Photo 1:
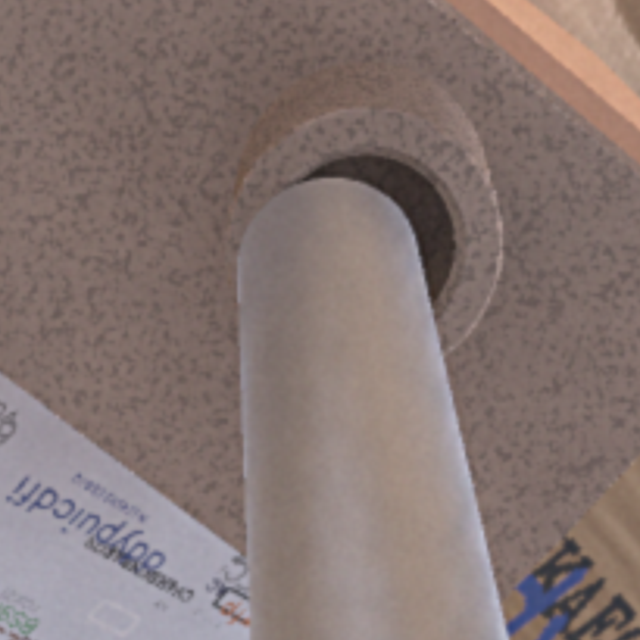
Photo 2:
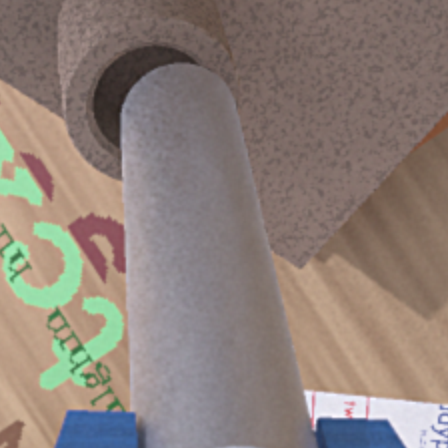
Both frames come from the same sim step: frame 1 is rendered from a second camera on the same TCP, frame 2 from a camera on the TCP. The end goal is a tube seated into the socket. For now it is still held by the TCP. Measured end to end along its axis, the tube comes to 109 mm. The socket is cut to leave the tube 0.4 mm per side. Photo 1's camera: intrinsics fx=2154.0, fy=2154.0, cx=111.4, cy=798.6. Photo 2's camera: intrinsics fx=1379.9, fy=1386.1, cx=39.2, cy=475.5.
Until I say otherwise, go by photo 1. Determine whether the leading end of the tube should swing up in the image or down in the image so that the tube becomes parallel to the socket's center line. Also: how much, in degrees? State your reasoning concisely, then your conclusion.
Leading end at (327, 267)
50 mm back along its center line: (355, 482)
If it were straight, that would be at (323, 417)
The difference has a component of 64.9 px down in the image
At about 11.55 px/mm, that's 64.9 / 11.55 = 5.6 mm
Its back end leans asin(5.6 / 50) = 6° that way, so its leading end points up in the image
So: down, 6°
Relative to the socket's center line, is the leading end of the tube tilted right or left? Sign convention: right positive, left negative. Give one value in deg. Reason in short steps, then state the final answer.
Leading end at (327, 267)
50 mm back along its center line: (355, 482)
If it were straight, that would be at (323, 417)
The difference has a component of 35.4 px right
At about 12.08 px/mm, that's 35.4 / 12.08 = 2.9 mm
Its back end leans asin(2.9 / 50) = 3° that way, so its leading end points left
So: -3
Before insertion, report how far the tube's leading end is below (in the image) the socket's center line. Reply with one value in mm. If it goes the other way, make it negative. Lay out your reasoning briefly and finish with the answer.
Leading end at (327, 267), socket at (362, 251)
Gap along the axis ≈ 6.3 mm
Pushed straight in, it lands at (327, 252)
Its miss has a component of 1.8 px down in the image
Scale that way ≈ 9.52 px/mm
Offset = 1.8 / 9.52 = 0.2 mm
So: 0.2
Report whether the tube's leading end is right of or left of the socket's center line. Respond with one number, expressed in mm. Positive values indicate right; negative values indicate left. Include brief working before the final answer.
Leading end at (327, 267), socket at (362, 251)
Gap along the axis ≈ 6.3 mm
Pushed straight in, it lands at (327, 252)
Its miss has a component of 34.9 px left
Scale that way ≈ 9.53 px/mm
Offset = 34.9 / 9.53 = 3.7 mm
So: -3.7
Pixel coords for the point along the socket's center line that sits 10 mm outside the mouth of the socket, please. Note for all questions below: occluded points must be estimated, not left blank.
(363, 275)
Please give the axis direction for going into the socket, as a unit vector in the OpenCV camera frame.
[0.09, -0.47, 0.88]
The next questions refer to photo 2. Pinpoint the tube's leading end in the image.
(178, 121)
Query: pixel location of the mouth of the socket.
(152, 105)
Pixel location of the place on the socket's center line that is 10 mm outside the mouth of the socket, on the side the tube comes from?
(158, 134)
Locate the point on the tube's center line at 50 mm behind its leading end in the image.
(197, 257)
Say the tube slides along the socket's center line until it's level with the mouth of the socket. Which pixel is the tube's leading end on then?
(174, 103)
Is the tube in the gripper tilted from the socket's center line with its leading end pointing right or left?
right
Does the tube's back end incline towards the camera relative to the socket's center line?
yes
